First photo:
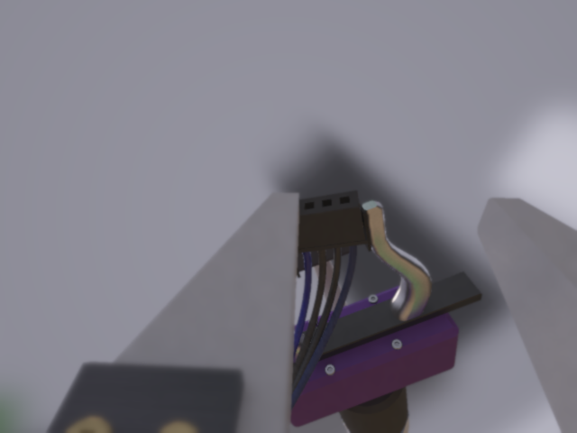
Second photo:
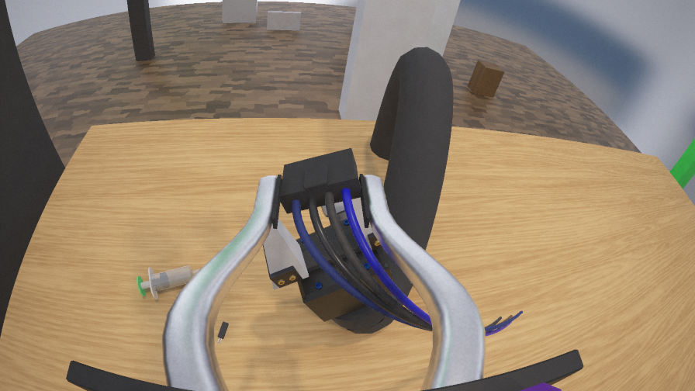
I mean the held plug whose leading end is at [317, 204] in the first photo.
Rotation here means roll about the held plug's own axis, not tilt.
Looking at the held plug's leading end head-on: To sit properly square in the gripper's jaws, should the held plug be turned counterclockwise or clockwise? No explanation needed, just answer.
counterclockwise
